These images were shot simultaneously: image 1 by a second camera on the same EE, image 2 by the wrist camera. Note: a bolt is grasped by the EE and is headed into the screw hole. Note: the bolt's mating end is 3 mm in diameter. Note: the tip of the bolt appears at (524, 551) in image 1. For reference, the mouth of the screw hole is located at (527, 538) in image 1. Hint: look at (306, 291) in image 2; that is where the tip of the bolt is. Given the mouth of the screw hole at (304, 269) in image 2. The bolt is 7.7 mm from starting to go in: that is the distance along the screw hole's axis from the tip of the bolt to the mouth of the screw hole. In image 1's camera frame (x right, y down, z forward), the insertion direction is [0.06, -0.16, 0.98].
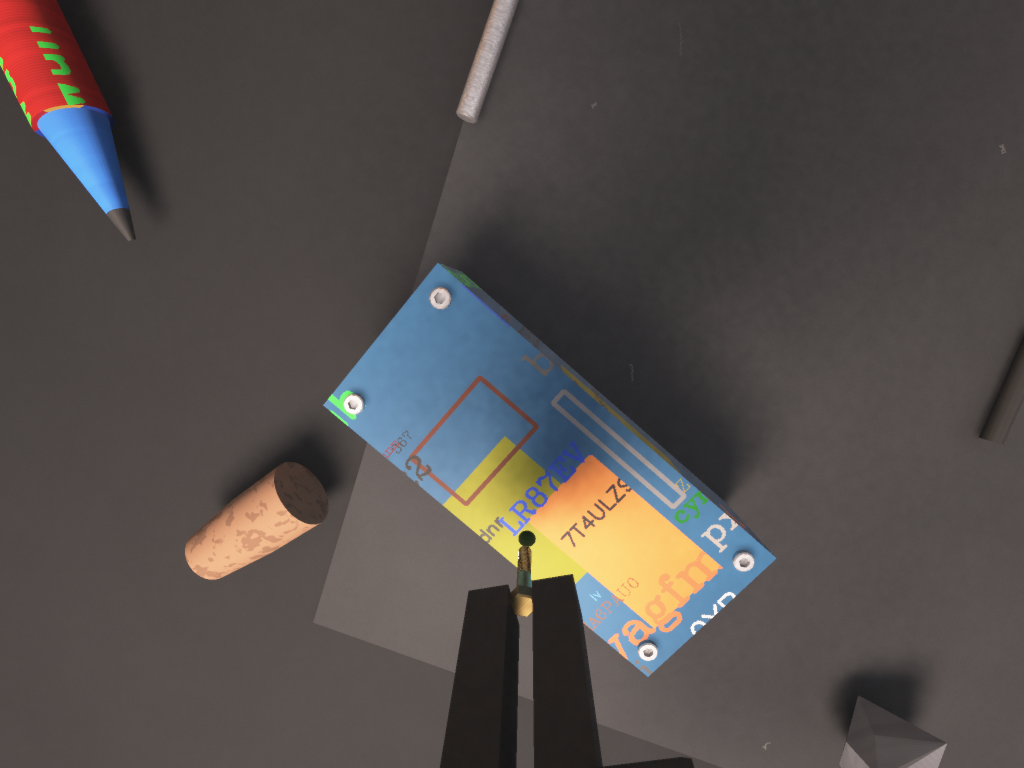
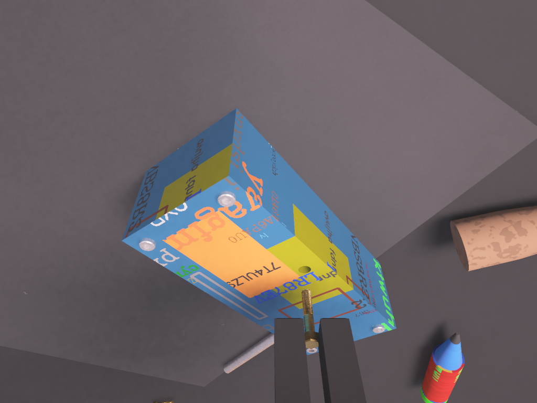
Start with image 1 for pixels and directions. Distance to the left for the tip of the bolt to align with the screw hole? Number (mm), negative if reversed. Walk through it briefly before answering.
Tip at (524, 551), screw hole at (527, 538)
Gap along the axis ≈ 7.7 mm
Pushed straight in, it lands at (526, 535)
Its miss has a component of 1.1 px to the left
Scale that way ≈ 4.2 px/mm
Offset = 1.1 / 4.2 = 0.3 mm
Final answer: -0.3
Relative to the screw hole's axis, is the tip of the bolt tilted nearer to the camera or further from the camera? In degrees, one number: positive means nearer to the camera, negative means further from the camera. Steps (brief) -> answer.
If it were straight, the bolt would be seen about 28° from end-on
It's seen about 33° from end-on
Its tail end leans 33 - 28 = 5° further from the camera, so its tip points nearer to the camera
Final answer: +5
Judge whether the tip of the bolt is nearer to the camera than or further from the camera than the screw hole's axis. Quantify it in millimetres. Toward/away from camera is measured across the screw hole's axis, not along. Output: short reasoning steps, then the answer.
Image 1: tip at (524, 551), screw hole at (527, 538)
Image 2: tip at (306, 291), screw hole at (304, 269)
Let g be the gap along the axis, d the offset away from image 1's camera, and s the offset to the right in image 1
s ≈ -0.3 mm
In image 1 it looks 2.7 mm out along the axis: 0.45 g + 0.89 d = 2.7
In image 2 it looks 6.8 mm out along the axis: 0.82 g - 0.52 d - 0.22 s = 6.8
Solving: g = 7.7 mm, d = -0.8 mm
Final answer: nearer, 0.8 mm
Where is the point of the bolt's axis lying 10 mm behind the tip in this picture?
(523, 579)
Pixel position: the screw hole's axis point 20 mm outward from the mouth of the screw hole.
(523, 585)
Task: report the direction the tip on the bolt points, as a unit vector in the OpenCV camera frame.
[0.05, -0.25, 0.97]
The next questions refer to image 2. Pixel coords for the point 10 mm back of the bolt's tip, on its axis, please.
(308, 319)
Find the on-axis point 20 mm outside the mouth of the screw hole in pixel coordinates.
(309, 327)
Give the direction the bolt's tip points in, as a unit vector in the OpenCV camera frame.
[0.00, -0.64, 0.77]
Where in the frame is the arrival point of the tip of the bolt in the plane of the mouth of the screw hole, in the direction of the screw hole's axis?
(304, 271)
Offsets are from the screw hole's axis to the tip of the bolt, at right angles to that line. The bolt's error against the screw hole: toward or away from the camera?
Away
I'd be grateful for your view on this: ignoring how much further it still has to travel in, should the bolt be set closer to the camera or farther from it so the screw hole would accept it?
closer
